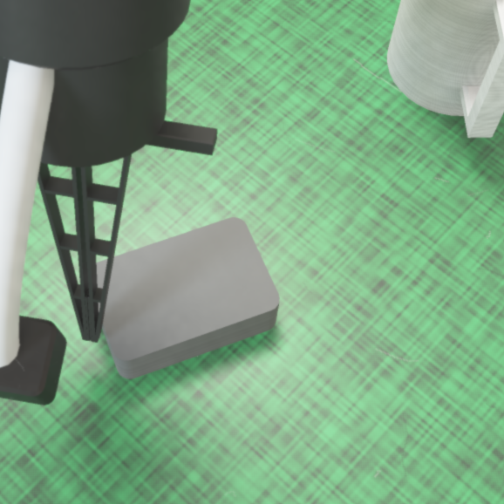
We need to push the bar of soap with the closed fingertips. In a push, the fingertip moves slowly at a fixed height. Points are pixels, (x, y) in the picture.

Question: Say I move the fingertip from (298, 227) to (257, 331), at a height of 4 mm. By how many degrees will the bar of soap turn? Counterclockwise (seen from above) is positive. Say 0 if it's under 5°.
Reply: -22
